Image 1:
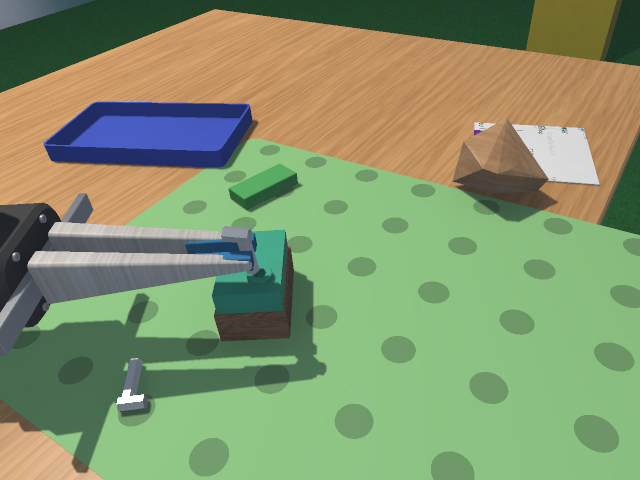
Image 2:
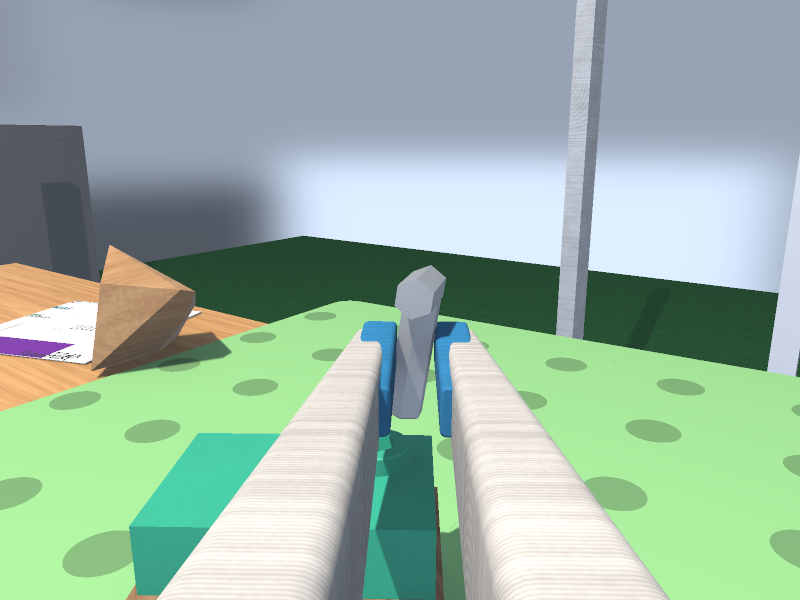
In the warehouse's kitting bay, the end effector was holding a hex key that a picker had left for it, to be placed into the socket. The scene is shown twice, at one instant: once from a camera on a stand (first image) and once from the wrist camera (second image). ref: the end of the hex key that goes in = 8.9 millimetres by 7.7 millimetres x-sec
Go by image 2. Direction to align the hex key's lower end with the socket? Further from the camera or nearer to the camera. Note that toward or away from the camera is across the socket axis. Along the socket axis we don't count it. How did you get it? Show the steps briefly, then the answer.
Image 2: tip at (403, 412), socket at (377, 442)
Image 1: tip at (252, 269), socket at (259, 273)
Let g be the gap along the axis, d the offset away from image 2's camera, and s the offset to the right in image 2
s ≈ 6.3 mm
In image 2 it looks 6.8 mm out along the axis: 0.89 g + 0.45 d - 0.01 s = 6.8
In image 1 it looks -3.3 mm across the axis (right is positive): 0.98 d - 0.18 s = -3.3
Solving: g = 8.8 mm, d = -2.2 mm
So: further
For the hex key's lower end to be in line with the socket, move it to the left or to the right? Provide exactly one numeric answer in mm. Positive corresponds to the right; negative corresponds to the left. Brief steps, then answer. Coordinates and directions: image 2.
Tip at (403, 412), socket at (377, 442)
Gap along the axis ≈ 8.8 mm
Pushed straight in, it lands at (403, 446)
Its miss has a component of 26.5 px to the right
Scale that way ≈ 4.18 px/mm
Offset = 26.5 / 4.18 = 6.3 mm
So: -6.3
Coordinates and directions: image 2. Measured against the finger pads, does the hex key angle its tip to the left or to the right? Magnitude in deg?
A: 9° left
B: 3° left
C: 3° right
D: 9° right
A
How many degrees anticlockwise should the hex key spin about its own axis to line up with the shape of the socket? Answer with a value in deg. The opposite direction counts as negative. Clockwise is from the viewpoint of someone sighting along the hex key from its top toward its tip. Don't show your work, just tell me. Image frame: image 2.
12
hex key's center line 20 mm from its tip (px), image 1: (246, 247)
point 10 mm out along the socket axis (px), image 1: (256, 260)
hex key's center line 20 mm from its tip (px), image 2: (417, 332)
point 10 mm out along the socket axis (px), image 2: (376, 404)
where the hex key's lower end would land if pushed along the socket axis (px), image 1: (254, 280)
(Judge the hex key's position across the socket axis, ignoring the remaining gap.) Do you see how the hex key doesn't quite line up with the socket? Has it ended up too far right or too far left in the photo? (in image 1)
It's ended up too far left.
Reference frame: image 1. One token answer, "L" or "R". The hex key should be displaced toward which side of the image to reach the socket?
R
